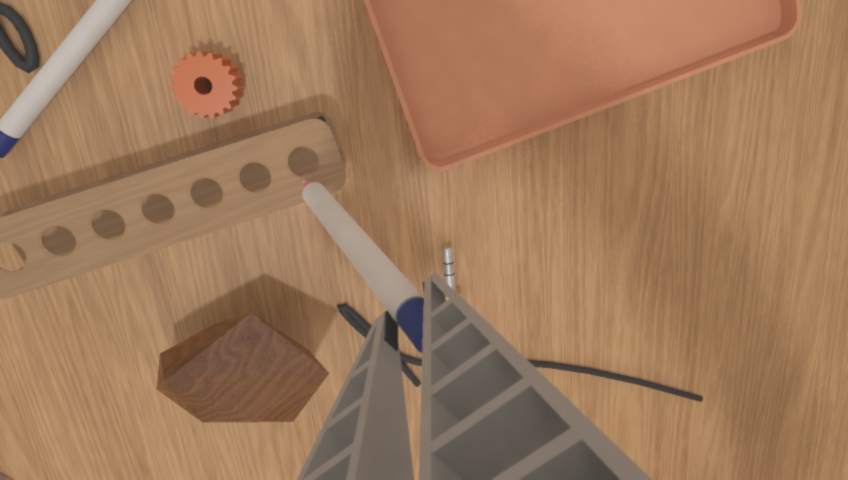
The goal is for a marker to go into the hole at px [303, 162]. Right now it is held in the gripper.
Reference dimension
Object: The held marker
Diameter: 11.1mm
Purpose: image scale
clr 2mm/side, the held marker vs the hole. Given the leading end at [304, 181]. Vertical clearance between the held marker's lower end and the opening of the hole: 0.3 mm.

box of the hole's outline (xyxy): [287, 147, 318, 177]
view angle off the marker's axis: 22°
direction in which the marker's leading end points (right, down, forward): [-0.43, -0.39, 0.82]
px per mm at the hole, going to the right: 2.1
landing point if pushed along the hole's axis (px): [304, 181]
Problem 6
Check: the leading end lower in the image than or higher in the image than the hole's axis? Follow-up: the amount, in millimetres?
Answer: lower, 10 mm
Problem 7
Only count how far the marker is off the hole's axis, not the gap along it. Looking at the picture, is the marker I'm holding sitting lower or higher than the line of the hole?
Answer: lower
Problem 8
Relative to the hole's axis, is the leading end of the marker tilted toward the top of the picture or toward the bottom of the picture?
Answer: up
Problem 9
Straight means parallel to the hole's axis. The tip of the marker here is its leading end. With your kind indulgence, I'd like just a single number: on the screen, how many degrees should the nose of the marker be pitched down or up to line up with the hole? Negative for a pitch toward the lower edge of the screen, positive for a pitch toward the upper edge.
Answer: -6°
